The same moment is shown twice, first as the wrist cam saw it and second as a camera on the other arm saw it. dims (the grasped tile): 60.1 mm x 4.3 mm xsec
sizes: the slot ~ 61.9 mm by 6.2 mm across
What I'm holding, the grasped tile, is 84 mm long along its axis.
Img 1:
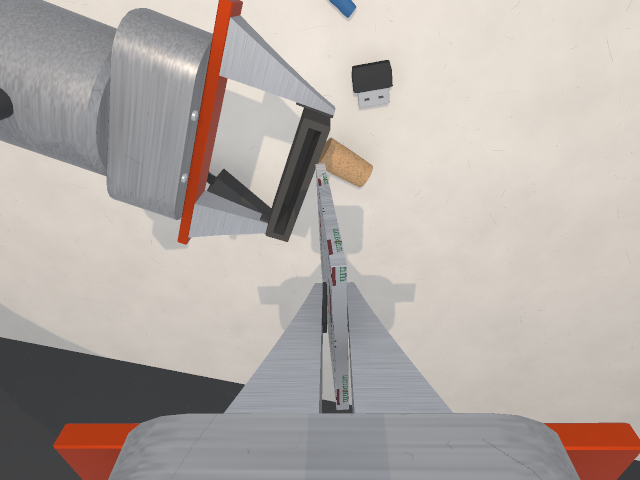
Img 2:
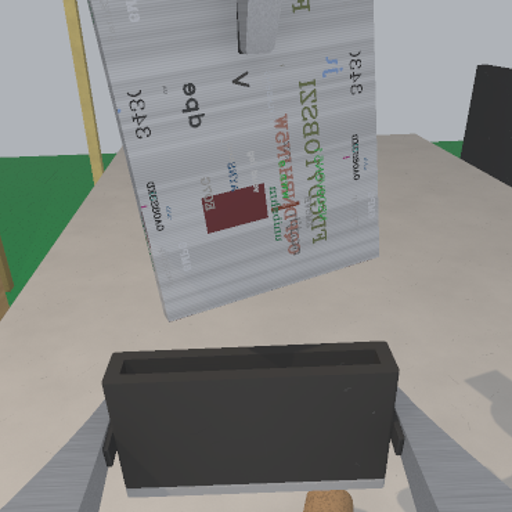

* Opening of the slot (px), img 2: x=249, y=361
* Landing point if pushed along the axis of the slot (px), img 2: x=277, y=322
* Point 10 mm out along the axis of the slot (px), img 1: x=293, y=195
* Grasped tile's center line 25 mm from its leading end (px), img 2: x=265, y=189
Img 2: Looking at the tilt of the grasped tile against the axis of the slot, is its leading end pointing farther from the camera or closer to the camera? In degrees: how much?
2° closer
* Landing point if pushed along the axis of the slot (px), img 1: x=323, y=209
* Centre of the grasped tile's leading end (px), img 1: x=322, y=221
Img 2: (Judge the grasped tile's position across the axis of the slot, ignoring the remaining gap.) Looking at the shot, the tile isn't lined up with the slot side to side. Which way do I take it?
Left
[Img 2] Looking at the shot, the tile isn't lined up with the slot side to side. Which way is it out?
Right
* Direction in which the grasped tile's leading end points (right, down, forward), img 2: [0.14, 0.87, 0.47]
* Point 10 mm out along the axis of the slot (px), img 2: x=247, y=326
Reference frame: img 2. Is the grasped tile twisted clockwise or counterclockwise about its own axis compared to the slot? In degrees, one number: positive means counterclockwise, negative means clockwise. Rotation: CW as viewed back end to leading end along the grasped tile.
+22
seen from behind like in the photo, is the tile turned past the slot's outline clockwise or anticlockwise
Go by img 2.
anticlockwise
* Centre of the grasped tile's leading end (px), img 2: x=277, y=285
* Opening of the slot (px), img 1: x=295, y=186
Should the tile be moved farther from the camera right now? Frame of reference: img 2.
No
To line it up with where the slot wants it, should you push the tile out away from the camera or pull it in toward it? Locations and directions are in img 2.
Pull in
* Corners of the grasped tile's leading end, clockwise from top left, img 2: x=164, y=316, x=370, y=252, x=379, y=257, x=169, y=322
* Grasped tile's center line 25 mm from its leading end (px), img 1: x=326, y=247
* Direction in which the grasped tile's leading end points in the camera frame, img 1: [-0.05, -0.49, 0.87]
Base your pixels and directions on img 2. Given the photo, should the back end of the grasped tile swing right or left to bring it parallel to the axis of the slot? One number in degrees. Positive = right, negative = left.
+6
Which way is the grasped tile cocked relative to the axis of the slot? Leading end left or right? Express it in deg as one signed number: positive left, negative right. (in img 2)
-6
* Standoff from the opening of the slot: 11 mm
